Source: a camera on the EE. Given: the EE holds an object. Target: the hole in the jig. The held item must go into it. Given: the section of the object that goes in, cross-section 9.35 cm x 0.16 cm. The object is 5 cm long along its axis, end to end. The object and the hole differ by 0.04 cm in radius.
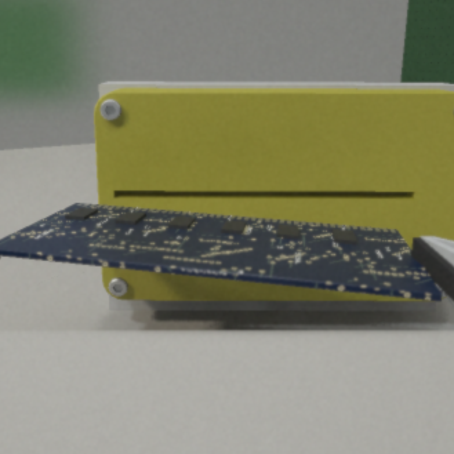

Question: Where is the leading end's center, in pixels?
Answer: x=229, y=217

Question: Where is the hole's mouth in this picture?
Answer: x=264, y=194

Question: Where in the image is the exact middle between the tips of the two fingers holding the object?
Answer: x=205, y=247

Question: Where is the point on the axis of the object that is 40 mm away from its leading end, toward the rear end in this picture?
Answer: x=204, y=258

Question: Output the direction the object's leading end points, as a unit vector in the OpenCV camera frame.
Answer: [0.17, -0.19, 0.97]

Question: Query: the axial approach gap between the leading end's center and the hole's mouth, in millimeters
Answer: 14 mm

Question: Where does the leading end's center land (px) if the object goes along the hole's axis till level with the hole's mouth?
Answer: x=227, y=204

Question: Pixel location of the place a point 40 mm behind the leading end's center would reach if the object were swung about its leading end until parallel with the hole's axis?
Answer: x=236, y=271

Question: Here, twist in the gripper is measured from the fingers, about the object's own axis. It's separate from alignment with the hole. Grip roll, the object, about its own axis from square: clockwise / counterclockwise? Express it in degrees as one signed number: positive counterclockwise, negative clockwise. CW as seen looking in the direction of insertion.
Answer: -3

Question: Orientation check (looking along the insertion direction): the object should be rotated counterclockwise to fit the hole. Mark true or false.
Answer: True

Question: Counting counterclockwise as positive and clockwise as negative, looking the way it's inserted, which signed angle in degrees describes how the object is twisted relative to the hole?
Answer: -2°

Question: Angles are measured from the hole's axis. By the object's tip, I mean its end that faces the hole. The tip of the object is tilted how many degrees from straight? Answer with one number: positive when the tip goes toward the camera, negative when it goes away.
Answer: -7°

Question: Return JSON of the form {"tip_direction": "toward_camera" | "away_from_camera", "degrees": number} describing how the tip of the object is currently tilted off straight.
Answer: {"tip_direction": "away_from_camera", "degrees": 7}
